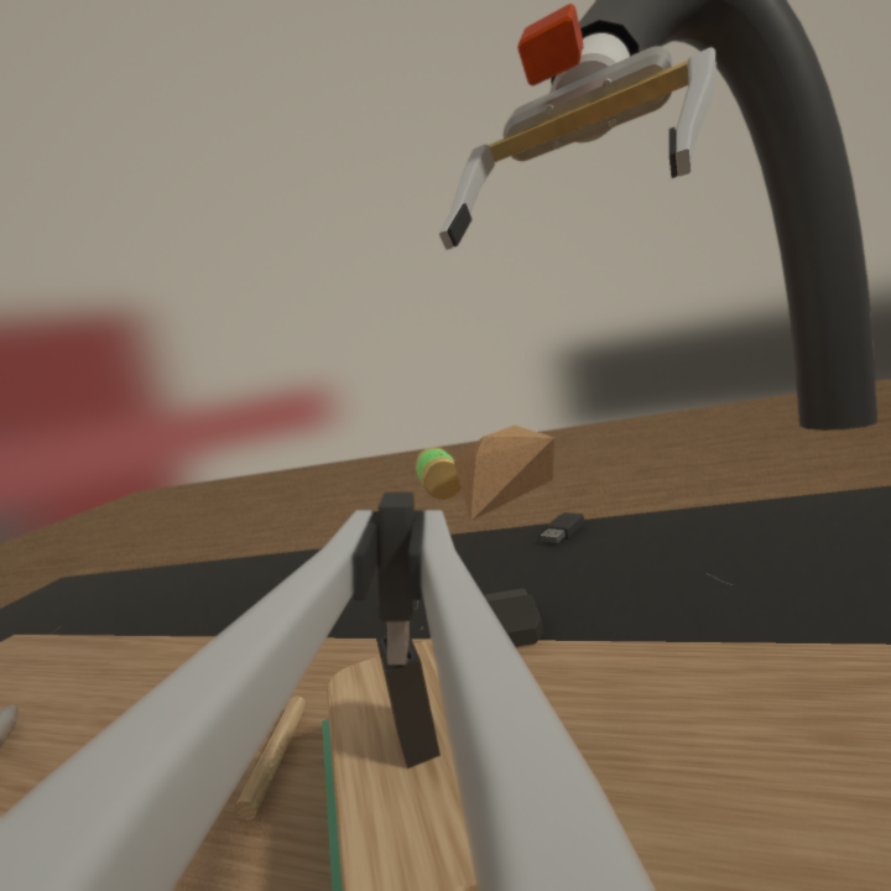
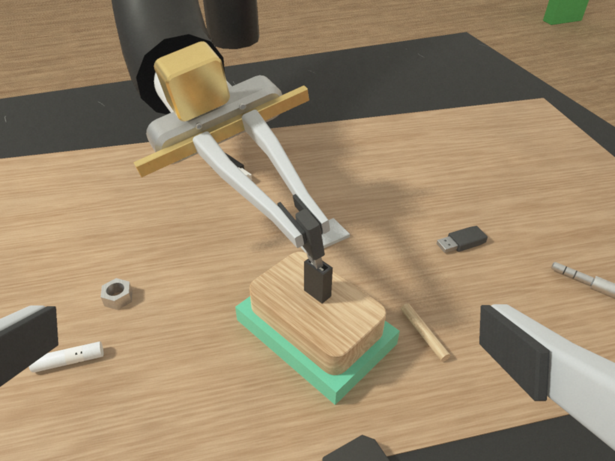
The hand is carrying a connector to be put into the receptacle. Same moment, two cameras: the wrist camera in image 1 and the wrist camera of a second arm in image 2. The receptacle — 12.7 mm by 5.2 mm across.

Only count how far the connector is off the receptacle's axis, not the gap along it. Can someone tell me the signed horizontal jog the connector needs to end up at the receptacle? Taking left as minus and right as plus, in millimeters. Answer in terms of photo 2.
+2.0 mm

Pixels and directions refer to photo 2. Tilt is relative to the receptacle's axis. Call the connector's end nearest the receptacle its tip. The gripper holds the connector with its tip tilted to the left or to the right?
The tip is tilted to the right.

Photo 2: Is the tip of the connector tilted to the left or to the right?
The tip is tilted to the right.

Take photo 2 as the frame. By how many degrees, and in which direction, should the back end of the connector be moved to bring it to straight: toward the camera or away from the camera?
8°, away from the camera

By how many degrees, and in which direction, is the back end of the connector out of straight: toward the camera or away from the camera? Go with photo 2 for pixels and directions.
8°, toward the camera

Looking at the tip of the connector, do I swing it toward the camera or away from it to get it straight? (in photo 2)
Toward

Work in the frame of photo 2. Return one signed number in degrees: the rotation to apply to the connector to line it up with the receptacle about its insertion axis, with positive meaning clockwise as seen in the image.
-16

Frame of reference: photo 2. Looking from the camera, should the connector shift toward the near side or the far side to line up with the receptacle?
Near side

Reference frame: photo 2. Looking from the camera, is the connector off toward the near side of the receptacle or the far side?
Far side

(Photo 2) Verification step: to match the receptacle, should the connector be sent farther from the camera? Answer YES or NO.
NO
